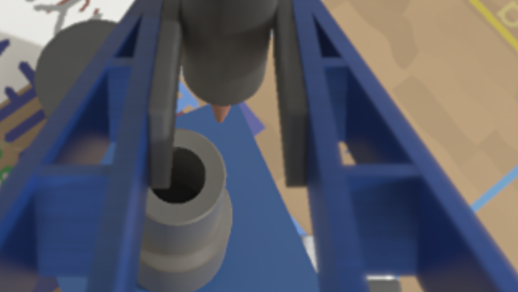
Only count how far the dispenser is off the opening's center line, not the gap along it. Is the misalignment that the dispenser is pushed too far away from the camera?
Yes
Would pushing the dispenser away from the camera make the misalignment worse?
Yes
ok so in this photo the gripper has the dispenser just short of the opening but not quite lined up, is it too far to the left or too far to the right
too far to the right
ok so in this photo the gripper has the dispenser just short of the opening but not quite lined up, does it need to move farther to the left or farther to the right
farther to the left
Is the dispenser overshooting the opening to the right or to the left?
right
